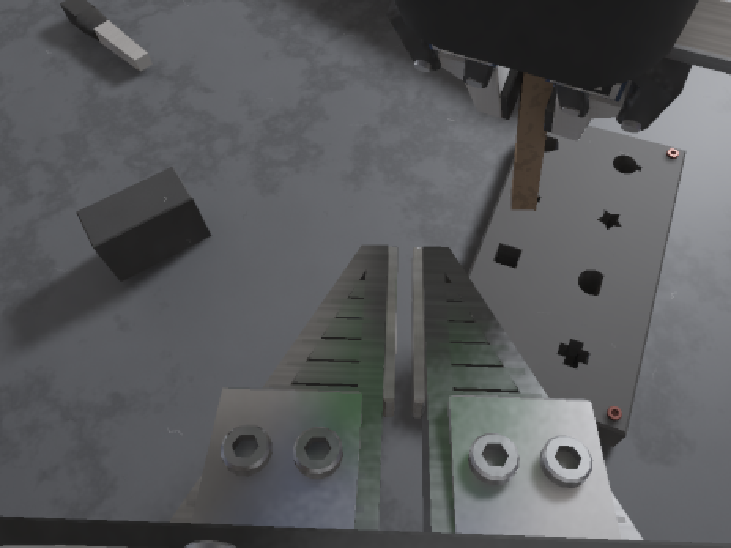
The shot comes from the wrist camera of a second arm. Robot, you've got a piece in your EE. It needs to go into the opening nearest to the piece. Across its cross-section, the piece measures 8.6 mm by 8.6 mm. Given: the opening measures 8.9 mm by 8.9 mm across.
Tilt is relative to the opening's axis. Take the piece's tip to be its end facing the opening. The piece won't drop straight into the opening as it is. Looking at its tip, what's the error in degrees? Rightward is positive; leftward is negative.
+6.3°

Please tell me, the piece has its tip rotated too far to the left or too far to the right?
Too far to the right.

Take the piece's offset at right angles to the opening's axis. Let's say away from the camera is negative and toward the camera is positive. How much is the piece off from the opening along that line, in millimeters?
-7.8 mm

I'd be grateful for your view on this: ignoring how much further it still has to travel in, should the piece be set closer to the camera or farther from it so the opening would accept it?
closer

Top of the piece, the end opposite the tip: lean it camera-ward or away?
Camera-ward

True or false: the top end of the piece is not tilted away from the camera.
False

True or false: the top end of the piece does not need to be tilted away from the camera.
True

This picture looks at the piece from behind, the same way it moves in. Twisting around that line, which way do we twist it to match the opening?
Clockwise.

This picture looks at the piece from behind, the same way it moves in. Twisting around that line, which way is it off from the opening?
Counterclockwise.

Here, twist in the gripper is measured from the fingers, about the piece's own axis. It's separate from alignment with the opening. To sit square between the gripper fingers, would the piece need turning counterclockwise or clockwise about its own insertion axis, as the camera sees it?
Clockwise

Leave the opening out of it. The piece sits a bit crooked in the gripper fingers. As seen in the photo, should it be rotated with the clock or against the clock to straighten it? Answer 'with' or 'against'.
with

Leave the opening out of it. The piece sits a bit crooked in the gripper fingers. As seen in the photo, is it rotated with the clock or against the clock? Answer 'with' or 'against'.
against
